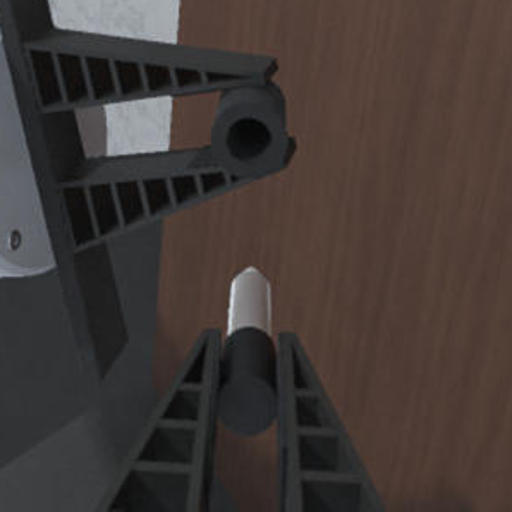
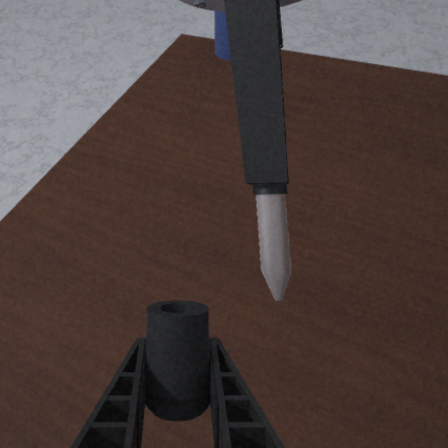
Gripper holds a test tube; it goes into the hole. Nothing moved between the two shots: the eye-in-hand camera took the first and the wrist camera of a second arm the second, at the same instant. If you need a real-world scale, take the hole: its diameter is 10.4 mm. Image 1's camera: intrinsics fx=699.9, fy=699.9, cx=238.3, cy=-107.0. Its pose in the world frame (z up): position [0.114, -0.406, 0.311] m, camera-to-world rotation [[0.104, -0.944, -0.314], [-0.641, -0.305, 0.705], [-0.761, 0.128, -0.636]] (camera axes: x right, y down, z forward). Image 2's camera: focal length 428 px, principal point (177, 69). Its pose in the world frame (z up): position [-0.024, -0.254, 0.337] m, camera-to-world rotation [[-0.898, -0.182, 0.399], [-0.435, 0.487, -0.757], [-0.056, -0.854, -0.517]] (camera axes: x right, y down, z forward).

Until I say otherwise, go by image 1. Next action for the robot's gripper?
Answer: Move the test tube 3.0 mm left and 28.0 mm toward the camera. Then slide it straight in.
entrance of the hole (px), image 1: (248, 140)
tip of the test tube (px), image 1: (251, 271)
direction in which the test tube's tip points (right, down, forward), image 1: [0.03, 0.00, 1.00]
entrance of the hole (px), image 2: (177, 307)
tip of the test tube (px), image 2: (278, 300)
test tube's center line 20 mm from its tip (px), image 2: (272, 222)
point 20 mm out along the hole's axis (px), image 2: (177, 232)
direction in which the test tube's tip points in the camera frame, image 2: [0.02, 0.95, -0.30]
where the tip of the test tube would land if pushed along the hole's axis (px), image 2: (279, 313)
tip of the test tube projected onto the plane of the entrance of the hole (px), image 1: (251, 263)
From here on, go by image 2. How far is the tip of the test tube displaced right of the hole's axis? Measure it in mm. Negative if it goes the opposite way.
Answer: 28.1
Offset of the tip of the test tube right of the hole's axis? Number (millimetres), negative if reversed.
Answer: 28.1
